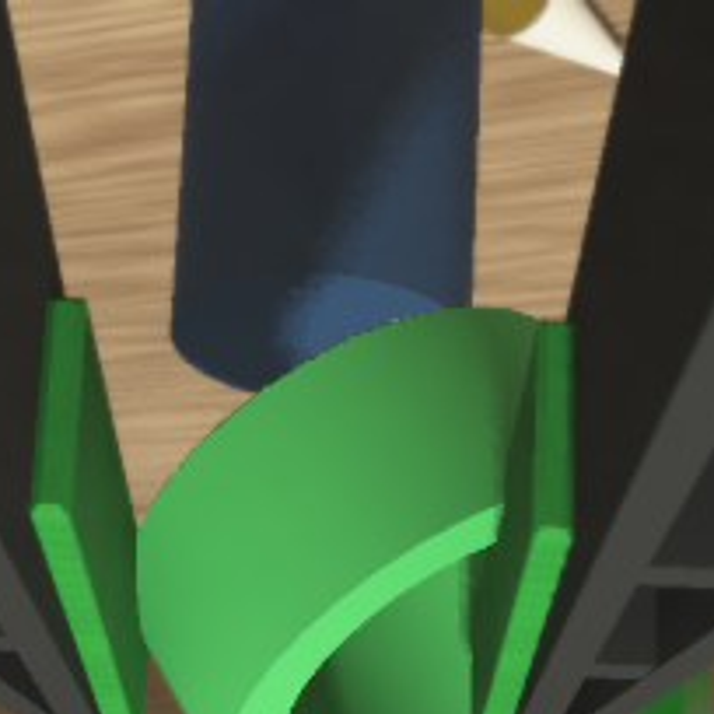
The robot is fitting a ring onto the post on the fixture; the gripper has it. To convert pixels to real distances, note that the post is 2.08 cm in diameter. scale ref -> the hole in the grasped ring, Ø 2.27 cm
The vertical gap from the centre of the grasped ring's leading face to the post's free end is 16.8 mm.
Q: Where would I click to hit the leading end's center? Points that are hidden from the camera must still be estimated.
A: (349, 491)
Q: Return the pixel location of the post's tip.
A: (320, 343)
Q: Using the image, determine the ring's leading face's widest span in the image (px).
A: 510
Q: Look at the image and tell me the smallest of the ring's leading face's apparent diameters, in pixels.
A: 244
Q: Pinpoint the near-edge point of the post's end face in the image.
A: (322, 274)
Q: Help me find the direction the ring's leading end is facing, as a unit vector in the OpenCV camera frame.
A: [-0.48, -0.81, 0.34]
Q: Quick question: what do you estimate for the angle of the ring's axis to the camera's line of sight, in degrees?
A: 62
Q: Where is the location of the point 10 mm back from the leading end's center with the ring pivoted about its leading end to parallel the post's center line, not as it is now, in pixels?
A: (342, 653)
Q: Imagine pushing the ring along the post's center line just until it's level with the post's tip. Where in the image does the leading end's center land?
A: (361, 230)
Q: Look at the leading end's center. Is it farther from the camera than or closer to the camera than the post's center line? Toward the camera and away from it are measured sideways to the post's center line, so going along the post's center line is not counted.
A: Closer
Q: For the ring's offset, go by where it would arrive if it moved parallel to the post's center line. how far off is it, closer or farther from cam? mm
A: closer, 16 mm
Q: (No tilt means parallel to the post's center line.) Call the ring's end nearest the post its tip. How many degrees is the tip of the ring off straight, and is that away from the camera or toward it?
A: 13°, away from the camera
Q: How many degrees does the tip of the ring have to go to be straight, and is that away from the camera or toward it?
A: 13°, toward the camera
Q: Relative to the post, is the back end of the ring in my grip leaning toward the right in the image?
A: Yes
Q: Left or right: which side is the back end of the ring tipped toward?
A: Right
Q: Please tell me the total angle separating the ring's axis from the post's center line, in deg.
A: 33
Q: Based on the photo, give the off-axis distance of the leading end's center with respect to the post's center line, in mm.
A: 17
